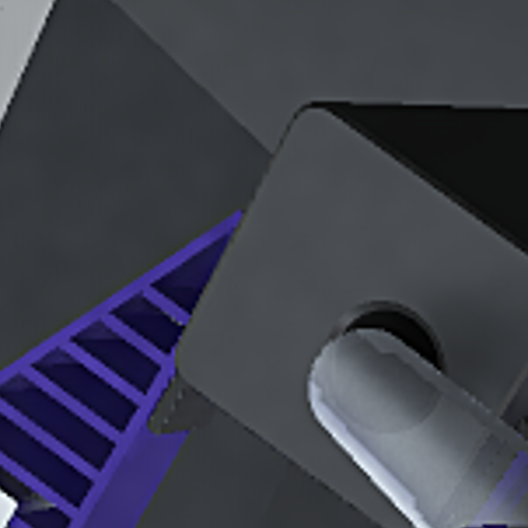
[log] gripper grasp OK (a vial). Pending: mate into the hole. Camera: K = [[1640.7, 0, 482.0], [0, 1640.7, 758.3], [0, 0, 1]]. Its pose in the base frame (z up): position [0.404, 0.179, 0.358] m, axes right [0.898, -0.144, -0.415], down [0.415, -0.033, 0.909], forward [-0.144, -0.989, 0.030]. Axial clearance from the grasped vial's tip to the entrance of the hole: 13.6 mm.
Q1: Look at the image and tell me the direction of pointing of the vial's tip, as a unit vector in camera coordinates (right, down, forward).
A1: [-0.33, -0.44, 0.84]
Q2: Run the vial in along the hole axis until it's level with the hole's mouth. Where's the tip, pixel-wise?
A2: [402, 368]
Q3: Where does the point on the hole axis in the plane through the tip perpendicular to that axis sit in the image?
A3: [342, 383]
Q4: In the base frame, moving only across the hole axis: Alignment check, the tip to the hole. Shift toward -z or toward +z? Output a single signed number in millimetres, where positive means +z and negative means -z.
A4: 0.8
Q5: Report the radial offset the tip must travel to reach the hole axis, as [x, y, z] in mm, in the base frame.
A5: [-2.4, -0.4, 0.8]
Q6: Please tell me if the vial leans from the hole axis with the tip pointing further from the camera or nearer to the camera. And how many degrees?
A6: further, 33°
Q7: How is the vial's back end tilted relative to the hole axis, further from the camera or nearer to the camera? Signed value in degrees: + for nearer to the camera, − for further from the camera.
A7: 33
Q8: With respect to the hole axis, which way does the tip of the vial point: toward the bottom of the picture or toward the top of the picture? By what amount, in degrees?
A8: up, 18°
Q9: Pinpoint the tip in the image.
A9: [362, 384]
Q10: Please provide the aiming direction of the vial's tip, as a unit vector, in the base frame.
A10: [-0.59, -0.77, -0.24]
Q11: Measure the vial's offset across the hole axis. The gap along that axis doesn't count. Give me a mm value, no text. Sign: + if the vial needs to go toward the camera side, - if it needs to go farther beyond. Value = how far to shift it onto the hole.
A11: -2.4
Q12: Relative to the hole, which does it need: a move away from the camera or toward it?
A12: away
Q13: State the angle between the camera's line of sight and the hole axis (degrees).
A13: 22°
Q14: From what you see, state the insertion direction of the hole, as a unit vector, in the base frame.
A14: [0.00, -0.91, -0.41]
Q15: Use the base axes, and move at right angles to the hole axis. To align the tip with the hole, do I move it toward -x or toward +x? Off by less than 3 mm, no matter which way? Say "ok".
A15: ok
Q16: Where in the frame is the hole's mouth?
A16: [383, 368]
